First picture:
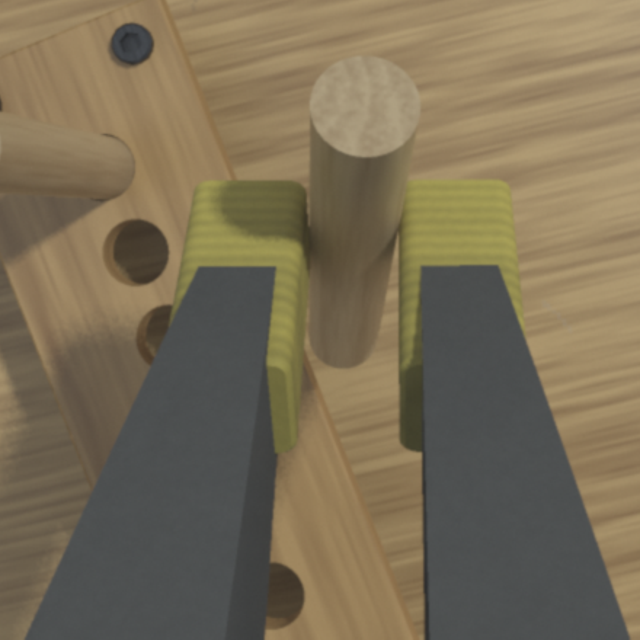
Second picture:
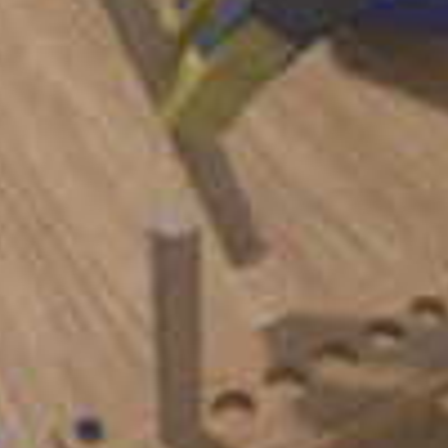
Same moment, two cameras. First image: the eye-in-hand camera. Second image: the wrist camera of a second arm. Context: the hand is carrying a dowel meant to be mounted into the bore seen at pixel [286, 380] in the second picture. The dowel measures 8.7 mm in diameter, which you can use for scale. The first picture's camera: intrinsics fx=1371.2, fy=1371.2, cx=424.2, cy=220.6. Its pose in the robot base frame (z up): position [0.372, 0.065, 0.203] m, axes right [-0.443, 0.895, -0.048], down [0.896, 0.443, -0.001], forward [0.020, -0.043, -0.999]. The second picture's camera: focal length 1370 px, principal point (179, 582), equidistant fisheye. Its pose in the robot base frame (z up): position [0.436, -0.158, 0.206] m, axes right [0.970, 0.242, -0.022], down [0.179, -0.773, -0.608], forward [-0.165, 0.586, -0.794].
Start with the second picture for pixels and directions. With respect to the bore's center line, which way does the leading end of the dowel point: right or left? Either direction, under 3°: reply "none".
Right
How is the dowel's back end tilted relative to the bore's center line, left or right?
Left
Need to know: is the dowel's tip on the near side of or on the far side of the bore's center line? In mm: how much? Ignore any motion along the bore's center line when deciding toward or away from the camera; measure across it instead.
Far side, 24 mm
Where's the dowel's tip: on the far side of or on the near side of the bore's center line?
Far side
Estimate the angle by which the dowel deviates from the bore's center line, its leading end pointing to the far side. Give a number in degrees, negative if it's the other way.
-1.7
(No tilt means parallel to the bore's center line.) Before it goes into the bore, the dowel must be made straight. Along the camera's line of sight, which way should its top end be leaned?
Toward the camera
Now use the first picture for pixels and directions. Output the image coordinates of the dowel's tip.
(343, 335)
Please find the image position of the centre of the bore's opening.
(169, 338)
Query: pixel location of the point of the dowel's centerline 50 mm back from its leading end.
(357, 193)
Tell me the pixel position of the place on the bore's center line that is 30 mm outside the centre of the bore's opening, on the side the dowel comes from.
(108, 360)
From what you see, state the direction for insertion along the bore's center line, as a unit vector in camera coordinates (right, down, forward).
[0.05, 0.00, 1.00]
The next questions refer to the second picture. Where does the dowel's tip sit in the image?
(247, 254)
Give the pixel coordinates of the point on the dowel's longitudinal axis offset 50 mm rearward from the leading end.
(151, 50)
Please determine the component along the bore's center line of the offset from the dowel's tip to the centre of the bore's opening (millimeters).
12 mm
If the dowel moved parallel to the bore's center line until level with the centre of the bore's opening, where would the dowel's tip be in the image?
(247, 300)
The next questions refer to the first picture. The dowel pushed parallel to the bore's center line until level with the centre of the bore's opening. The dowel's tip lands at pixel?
(353, 327)
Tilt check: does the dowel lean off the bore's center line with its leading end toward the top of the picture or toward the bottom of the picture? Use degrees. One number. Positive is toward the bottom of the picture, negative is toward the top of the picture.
19.7
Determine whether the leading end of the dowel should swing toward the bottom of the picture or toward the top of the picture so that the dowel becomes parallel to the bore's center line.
Up
